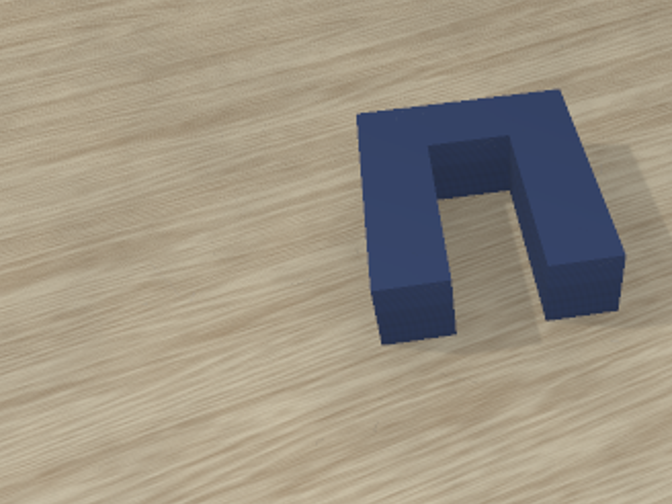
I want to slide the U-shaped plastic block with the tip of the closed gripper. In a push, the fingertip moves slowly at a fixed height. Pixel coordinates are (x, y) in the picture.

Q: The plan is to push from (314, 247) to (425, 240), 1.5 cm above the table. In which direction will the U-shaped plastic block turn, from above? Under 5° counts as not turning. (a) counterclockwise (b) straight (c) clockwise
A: a
